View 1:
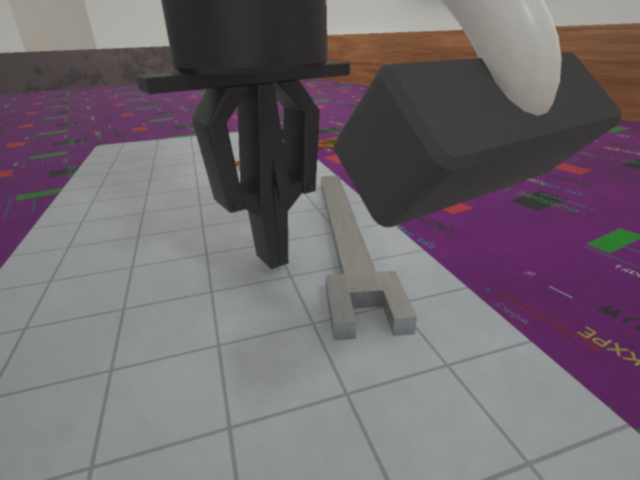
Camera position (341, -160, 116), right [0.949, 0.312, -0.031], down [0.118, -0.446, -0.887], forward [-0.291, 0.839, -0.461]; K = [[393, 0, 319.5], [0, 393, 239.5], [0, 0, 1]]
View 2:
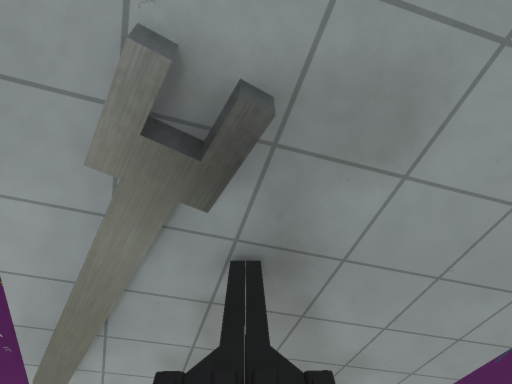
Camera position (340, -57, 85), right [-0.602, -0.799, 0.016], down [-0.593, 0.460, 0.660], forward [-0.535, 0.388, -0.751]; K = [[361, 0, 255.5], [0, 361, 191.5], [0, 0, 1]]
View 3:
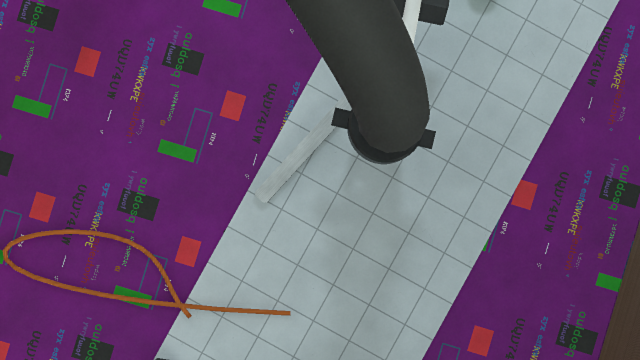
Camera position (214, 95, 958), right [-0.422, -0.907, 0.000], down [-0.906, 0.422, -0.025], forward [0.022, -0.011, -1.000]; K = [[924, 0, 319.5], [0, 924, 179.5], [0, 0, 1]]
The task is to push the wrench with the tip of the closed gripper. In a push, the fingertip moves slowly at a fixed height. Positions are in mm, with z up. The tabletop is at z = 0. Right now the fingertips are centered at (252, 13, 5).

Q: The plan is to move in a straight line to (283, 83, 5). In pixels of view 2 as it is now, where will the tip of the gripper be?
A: (59, 305)

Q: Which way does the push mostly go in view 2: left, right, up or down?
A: left

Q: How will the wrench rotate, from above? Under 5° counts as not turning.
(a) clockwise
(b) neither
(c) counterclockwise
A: a
